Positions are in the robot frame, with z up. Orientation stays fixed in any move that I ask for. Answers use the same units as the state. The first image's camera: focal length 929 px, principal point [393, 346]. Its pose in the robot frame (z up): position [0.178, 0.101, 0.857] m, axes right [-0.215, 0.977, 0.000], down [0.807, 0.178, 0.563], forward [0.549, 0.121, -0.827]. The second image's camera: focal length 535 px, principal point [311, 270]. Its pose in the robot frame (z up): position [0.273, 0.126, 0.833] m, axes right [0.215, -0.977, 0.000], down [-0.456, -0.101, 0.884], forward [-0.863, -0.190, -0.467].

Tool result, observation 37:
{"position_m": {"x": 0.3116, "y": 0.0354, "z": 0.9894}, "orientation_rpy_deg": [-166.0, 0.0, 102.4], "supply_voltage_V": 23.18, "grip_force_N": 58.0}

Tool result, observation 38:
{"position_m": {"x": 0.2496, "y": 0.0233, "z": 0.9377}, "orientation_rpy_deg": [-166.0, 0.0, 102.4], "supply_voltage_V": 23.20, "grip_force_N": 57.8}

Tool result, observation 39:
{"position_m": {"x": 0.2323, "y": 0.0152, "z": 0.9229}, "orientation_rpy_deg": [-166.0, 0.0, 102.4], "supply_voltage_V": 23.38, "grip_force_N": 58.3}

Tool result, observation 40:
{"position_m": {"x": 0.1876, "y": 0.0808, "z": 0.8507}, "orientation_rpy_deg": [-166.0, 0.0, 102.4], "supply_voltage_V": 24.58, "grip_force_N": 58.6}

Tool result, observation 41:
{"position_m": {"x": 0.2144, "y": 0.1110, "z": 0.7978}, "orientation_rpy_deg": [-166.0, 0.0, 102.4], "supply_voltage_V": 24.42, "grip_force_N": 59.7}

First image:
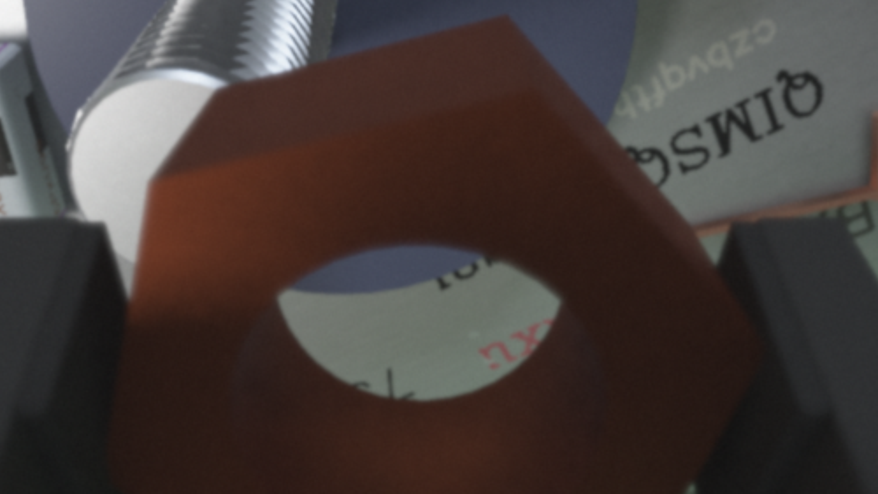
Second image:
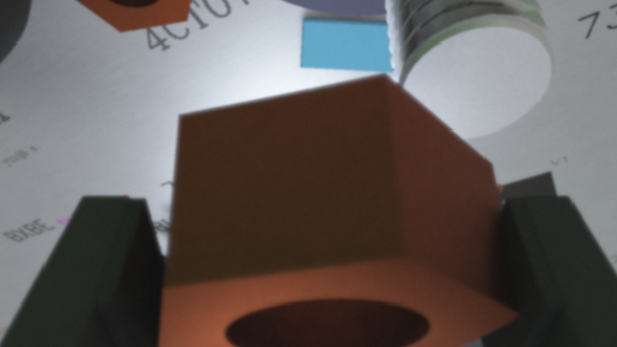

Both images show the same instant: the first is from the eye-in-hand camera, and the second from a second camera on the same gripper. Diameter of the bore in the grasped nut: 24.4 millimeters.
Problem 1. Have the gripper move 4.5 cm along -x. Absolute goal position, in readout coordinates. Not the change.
{"x": 0.1694, "y": 0.1110, "z": 0.7978}
